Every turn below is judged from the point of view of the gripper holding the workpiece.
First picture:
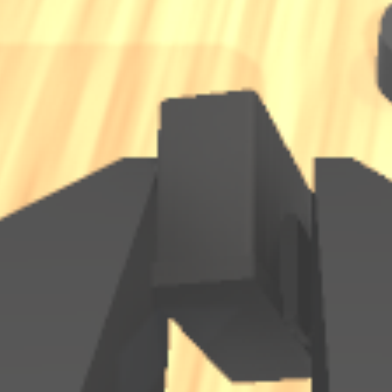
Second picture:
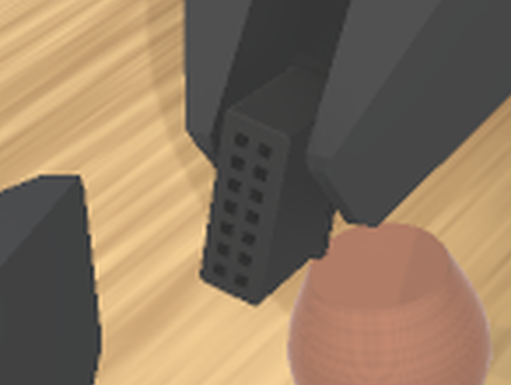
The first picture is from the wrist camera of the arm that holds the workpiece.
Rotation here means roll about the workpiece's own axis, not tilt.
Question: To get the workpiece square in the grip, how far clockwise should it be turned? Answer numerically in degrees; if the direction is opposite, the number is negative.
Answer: 13.9
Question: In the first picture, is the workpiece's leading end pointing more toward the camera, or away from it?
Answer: away
